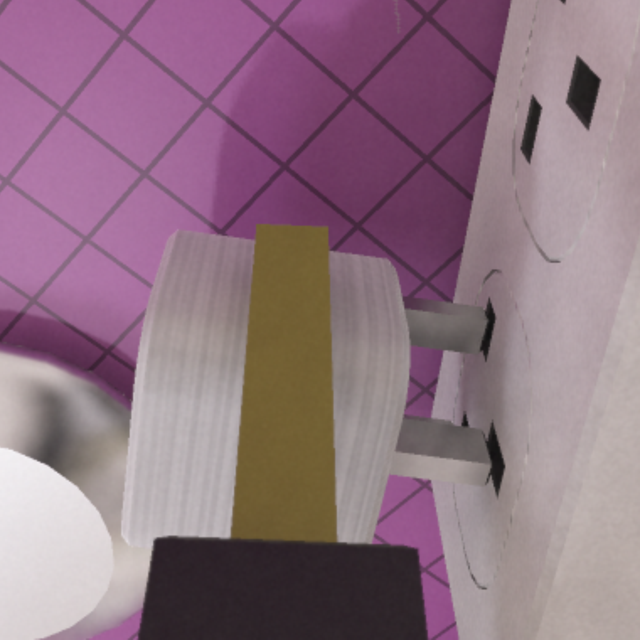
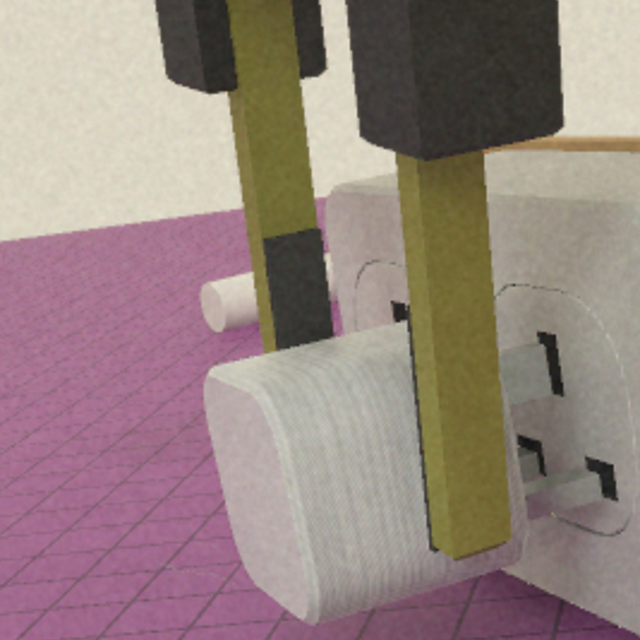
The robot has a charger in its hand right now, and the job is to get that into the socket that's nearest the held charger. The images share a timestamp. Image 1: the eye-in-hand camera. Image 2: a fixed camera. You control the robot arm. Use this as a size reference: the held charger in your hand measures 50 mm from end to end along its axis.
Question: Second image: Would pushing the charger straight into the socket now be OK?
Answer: Not yet. Tilt the charger's tail end 4° toward the viewer, pivoting on its tip. Then slide it straight in.
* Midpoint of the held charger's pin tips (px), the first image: [477, 425]
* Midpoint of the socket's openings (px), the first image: [485, 425]
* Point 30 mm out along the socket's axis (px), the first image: [287, 409]
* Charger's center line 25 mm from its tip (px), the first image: [314, 403]
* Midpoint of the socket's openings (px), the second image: [557, 409]
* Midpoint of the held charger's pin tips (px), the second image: [553, 413]
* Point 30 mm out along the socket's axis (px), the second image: [388, 457]
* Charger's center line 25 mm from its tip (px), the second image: [409, 452]
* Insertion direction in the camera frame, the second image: [0.86, -0.28, 0.42]
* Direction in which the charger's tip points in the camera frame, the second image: [0.89, -0.27, 0.37]
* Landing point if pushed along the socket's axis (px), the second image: [558, 411]
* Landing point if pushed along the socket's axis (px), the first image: [484, 426]
